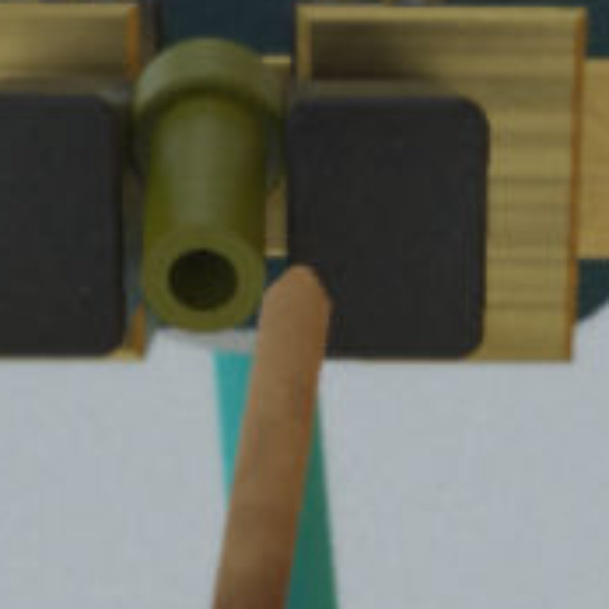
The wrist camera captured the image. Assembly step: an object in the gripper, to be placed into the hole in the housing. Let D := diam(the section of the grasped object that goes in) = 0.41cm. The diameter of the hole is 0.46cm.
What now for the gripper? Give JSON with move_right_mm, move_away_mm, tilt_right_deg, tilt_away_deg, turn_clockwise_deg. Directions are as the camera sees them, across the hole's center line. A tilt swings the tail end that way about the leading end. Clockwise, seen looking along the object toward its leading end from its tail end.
{"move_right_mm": -6.1, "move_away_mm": 6.9, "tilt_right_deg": 7, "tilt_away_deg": -16, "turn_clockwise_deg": 0}
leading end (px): (301, 275)
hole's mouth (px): (202, 280)
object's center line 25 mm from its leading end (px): (248, 607)
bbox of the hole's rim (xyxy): [167, 248, 238, 311]
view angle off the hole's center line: 30°
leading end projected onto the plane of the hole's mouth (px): (300, 186)
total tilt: 17°
